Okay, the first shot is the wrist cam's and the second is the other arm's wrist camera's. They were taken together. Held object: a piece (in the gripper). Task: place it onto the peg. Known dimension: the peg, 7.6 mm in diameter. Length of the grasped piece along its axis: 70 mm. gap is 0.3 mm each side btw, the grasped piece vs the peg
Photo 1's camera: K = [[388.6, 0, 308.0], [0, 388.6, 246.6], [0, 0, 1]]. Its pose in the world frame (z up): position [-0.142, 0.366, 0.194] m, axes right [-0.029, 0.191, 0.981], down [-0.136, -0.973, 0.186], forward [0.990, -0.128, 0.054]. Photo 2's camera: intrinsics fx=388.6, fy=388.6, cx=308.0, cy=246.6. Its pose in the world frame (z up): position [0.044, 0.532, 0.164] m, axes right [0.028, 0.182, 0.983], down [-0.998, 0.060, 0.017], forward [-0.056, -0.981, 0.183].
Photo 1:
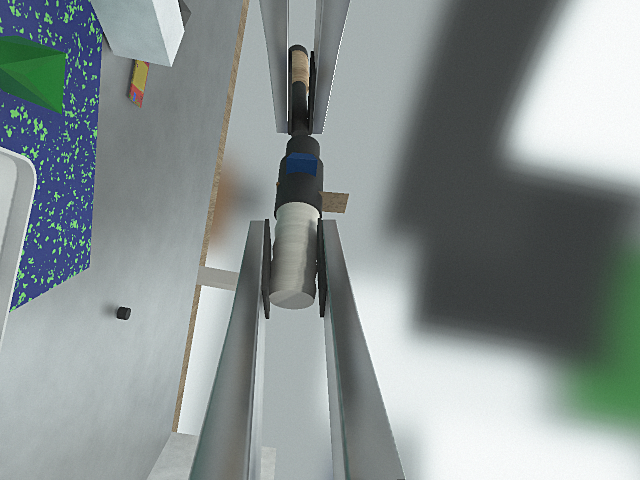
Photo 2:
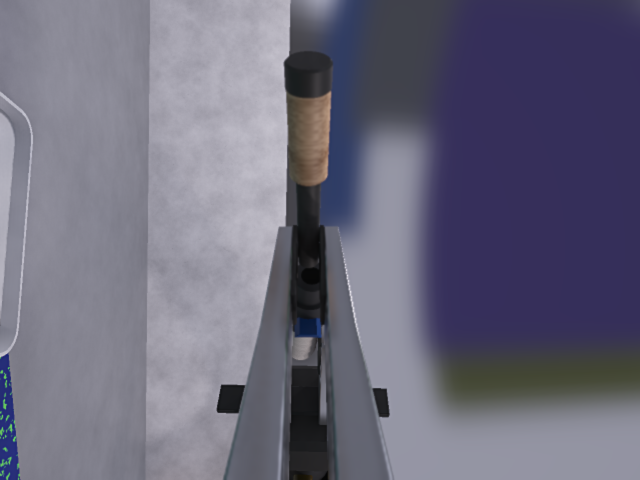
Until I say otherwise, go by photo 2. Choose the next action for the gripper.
Swing the piece's rear end 4° to the right and 5° toward the viewer, pivoting on its leading end. Move the piece 1.2 mm to the left and 1.0 mm away from the viewer. Then guide it straight on.
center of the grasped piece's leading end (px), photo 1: (303, 147)
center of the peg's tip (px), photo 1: (300, 137)
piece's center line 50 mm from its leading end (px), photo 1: (295, 248)
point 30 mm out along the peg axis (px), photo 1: (301, 185)
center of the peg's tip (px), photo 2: (308, 259)
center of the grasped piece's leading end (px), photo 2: (311, 275)
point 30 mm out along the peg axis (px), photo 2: (308, 305)
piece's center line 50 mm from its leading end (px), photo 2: (303, 330)
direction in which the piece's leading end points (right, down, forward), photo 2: [0.08, -0.60, -0.80]
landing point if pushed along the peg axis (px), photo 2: (311, 262)
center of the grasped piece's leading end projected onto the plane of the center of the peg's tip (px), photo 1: (302, 135)
